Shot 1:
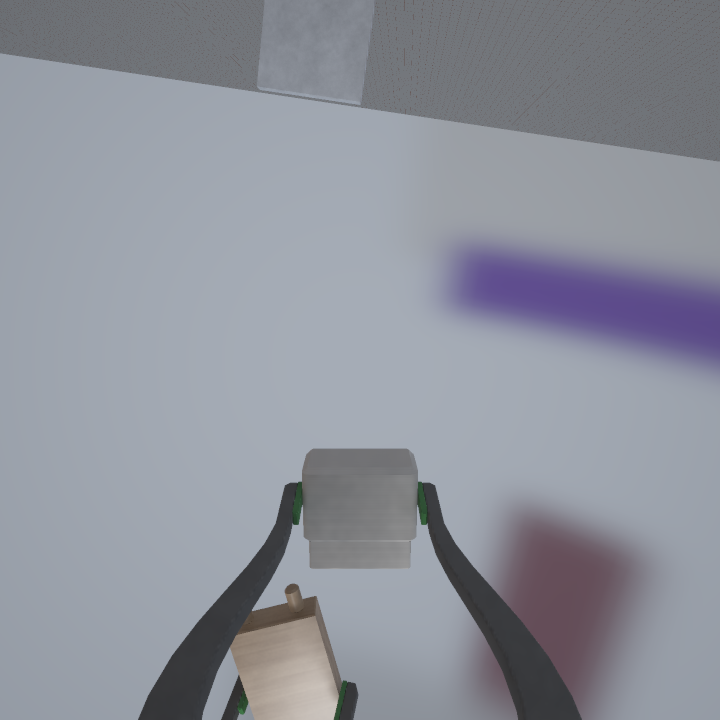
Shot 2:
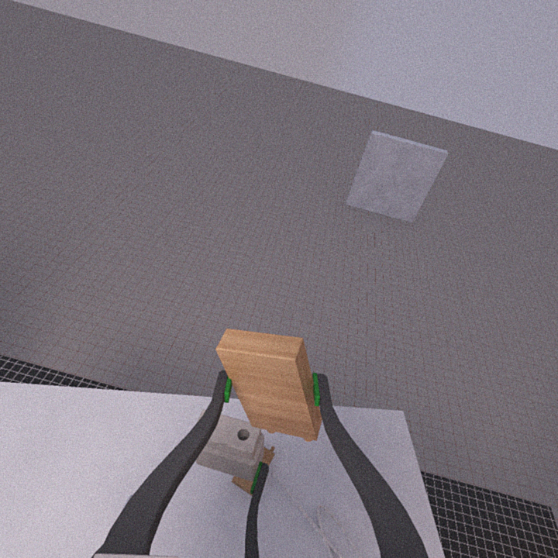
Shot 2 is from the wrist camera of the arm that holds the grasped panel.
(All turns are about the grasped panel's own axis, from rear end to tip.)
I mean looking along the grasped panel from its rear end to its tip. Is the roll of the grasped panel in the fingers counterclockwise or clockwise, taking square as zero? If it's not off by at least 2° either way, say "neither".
clockwise
